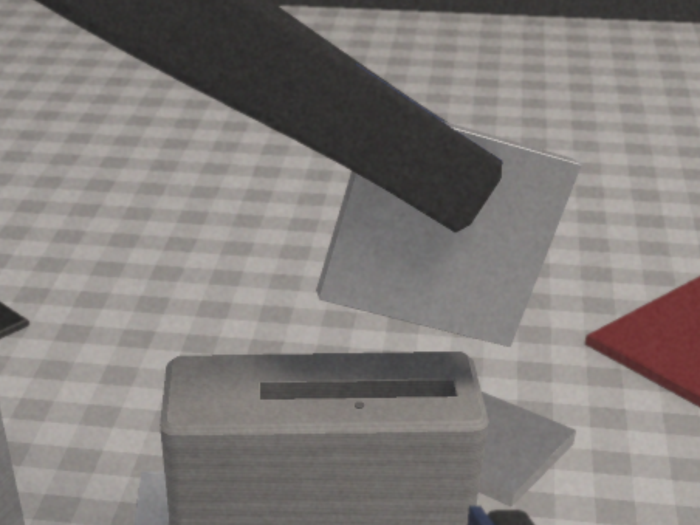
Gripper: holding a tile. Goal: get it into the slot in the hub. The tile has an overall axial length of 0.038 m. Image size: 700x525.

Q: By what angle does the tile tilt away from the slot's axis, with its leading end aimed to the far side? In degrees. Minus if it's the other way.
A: -16
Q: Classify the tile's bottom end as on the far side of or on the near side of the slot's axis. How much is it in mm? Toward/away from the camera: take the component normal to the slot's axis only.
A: Far side, 2.0 mm
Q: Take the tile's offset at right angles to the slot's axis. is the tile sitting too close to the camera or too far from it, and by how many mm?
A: too far from the camera, 2.0 mm
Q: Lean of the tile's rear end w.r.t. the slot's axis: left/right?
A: Right
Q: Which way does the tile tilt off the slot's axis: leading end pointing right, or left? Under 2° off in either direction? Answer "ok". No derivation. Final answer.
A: Left
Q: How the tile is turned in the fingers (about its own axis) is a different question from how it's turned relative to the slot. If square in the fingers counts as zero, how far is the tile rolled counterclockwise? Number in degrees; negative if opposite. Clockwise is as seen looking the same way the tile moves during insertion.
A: -1
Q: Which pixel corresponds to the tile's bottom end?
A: [413, 319]
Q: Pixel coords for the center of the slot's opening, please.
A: [357, 388]
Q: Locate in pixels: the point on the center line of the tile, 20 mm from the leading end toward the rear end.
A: [446, 223]
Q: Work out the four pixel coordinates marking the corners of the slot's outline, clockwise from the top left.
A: [259, 381], [453, 378], [457, 396], [259, 399]
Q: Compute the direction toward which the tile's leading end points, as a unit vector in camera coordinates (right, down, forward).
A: [-0.26, 0.85, 0.46]
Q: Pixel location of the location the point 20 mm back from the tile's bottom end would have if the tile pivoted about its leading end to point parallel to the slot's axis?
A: [421, 229]
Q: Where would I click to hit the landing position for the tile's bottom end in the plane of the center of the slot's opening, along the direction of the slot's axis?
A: [408, 386]
